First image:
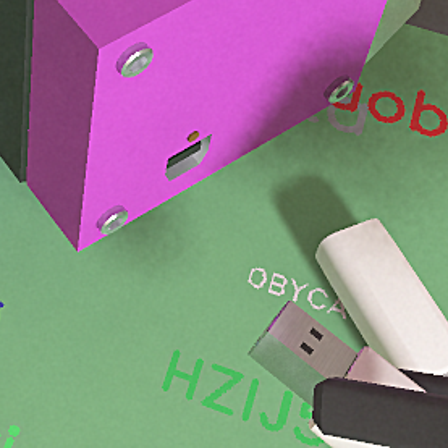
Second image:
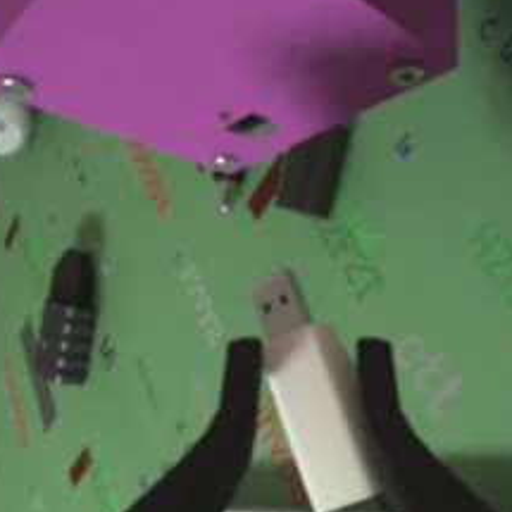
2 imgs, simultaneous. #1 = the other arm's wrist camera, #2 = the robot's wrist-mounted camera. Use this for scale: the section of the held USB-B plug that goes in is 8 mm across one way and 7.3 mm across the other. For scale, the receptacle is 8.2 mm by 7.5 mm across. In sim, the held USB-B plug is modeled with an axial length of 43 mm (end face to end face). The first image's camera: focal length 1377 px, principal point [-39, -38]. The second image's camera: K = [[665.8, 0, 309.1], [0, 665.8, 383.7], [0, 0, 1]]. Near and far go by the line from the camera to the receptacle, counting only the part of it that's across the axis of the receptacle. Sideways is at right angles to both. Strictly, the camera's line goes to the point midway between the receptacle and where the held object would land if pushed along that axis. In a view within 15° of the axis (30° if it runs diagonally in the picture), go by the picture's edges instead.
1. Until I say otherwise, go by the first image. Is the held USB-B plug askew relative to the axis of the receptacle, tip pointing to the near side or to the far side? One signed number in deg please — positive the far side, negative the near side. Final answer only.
-17
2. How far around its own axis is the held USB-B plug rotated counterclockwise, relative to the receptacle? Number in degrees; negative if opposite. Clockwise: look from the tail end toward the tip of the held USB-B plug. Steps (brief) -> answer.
Across its tip, its midline runs from [255, 343] to [278, 314]
Matched to the receptacle, that would run from [259, 337] to [273, 320]
So it's rolled about 21° clockwise
Final answer: -21
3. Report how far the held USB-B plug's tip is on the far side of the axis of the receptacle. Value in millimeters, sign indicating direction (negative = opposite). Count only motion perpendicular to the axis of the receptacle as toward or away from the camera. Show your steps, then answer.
The first image: tip at [266, 329], receptacle at [187, 159]
The second image: tip at [274, 279], receptacle at [254, 127]
Let g be the gap along the axis, d the offset away from the first image's camera, and s the offset to the right in the first image
s ≈ -7.1 mm
In the first image it looks 25.4 mm out along the axis: 0.93 g + 0.37 d + 0.01 s = 25.4
In the second image it looks 3.9 mm across the axis (right is positive): 0.97 d + 0.25 s = 3.9
Solving: g = 25.1 mm, d = 5.9 mm
Final answer: 5.9
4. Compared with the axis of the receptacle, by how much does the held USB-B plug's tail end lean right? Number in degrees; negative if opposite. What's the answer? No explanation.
12
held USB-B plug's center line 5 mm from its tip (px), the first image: [295, 352]
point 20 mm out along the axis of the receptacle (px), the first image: [274, 261]
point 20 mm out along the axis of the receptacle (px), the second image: [253, 238]
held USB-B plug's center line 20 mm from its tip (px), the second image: [310, 378]
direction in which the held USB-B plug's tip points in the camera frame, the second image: [-0.34, -0.92, 0.18]
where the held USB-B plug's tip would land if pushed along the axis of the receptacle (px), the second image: [275, 149]
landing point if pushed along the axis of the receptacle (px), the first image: [160, 200]
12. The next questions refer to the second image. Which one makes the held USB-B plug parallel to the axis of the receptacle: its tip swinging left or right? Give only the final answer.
right
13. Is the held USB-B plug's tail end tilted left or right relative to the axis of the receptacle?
right
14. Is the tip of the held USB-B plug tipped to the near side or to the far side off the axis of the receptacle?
far side
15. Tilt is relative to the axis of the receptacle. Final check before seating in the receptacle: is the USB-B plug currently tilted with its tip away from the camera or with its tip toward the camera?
It is tilted with its tip 8° away from the camera.
